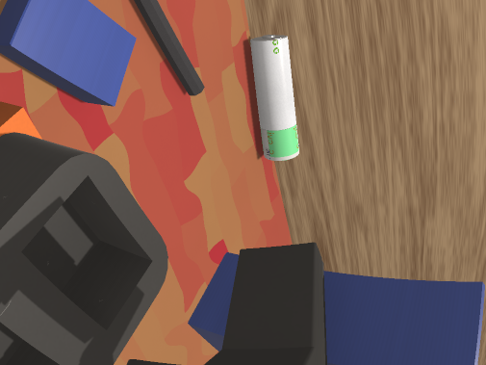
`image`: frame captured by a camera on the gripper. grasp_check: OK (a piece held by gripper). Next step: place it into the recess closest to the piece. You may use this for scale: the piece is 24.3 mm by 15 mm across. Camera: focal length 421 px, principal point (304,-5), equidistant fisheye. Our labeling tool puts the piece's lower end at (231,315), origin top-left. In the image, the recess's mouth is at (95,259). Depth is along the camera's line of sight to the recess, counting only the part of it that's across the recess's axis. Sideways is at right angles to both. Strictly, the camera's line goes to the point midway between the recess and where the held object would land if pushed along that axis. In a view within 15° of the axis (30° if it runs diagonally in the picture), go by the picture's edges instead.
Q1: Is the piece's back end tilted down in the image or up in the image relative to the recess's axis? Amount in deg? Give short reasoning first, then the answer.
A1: Tip at (231,315)
30 mm back along its center line: (397,348)
If it were straight, that would be at (397,348)
The difference has a component of 0.0 px down in the image
At about 5.73 px/mm, that's 0.0 / 5.73 = 0.0 mm
Its back end leans asin(0.0 / 30) = 0° that way
Answer: 0°
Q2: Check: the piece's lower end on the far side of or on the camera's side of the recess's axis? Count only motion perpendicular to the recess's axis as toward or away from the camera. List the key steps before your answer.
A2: Tip at (231,315), recess at (95,259)
Gap along the axis ≈ 32.8 mm
Pushed straight in, it lands at (106,268)
Its miss has a component of 13.7 px away from the camera
Scale that way ≈ 3.22 px/mm
Offset = 13.7 / 3.22 = 4.3 mm
Answer: far side
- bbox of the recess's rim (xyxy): [21, 175, 152, 330]
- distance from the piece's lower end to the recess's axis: 4.4 mm
